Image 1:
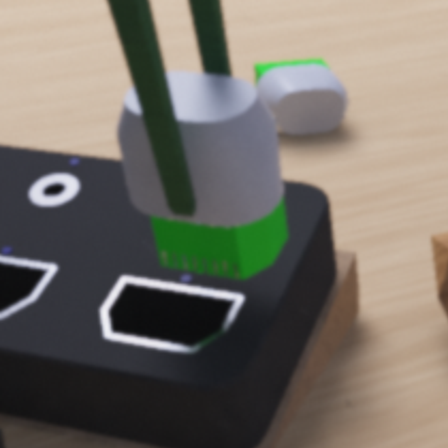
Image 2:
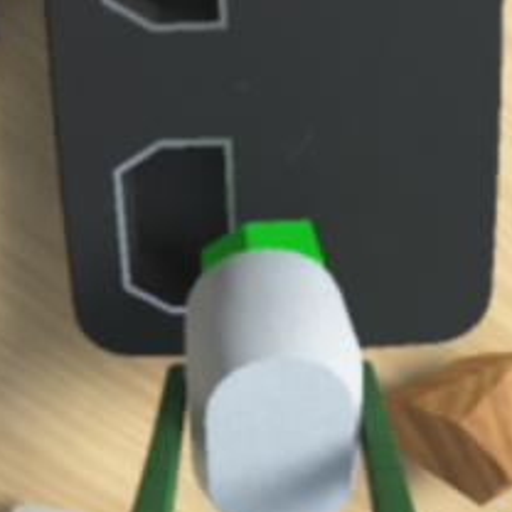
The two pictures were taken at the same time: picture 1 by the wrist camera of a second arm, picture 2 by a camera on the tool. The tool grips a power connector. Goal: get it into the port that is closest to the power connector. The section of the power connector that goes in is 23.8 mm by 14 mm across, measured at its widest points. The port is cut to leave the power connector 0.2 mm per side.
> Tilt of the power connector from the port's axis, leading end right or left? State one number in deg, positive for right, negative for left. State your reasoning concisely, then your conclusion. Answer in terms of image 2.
Leading end at (256, 304)
30 mm back along its center line: (277, 433)
If it were straight, that would be at (261, 433)
The difference has a component of 15.9 px right
At about 9.55 px/mm, that's 15.9 / 9.55 = 1.7 mm
Its tail end leans asin(1.7 / 30) = 3° that way, so its leading end points left
Answer: -3
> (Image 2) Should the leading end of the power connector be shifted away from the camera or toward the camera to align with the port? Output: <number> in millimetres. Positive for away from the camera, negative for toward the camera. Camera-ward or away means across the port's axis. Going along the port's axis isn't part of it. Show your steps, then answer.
Image 2: leading end at (256, 304), port at (176, 229)
Image 1: leading end at (216, 251), port at (165, 315)
Let g be the gap along the axis, d the offset away from image 2's camera, and s the offset to the right in image 2
s ≈ 11.2 mm
In image 2 it looks 8.4 mm out along the axis: 0.39 g + 0.91 d - 0.1 s = 8.4
In image 1 it looks 9.3 mm out along the axis: 0.74 g - 0.43 d + 0.53 s = 9.3
Solving: g = 8.5 mm, d = 6.8 mm
Answer: -6.8
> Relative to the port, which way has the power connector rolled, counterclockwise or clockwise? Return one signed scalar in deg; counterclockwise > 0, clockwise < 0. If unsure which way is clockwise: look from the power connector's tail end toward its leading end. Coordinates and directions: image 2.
-1
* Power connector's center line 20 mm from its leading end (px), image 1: (201, 162)
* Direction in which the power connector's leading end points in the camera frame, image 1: [0.08, 0.76, 0.65]
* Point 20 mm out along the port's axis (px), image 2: (167, 294)
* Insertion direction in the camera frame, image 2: [-0.02, -0.21, 0.98]
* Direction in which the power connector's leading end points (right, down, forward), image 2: [-0.08, -0.21, 0.97]
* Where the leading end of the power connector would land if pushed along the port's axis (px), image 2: (255, 277)
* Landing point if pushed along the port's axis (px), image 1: (223, 283)
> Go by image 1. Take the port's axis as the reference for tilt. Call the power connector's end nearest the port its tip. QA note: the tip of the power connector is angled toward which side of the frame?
Left
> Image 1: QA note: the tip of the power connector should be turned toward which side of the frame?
Right
